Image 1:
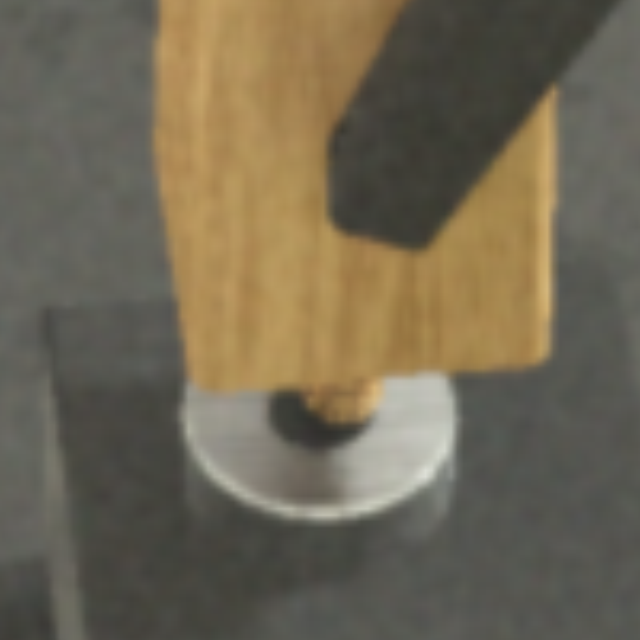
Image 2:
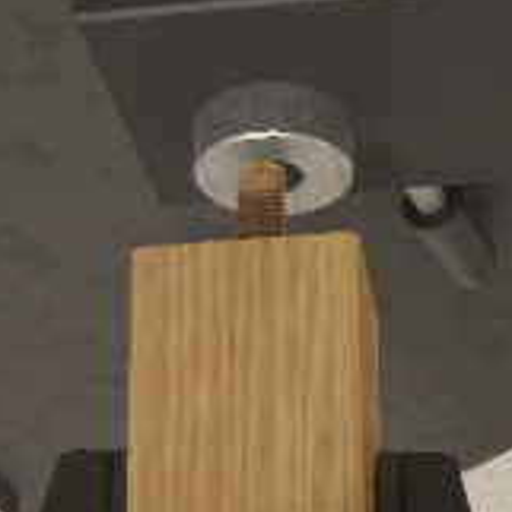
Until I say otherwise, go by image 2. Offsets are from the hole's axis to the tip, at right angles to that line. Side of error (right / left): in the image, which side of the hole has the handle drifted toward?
Left
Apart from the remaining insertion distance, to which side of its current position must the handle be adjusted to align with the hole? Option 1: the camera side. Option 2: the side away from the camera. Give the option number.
2
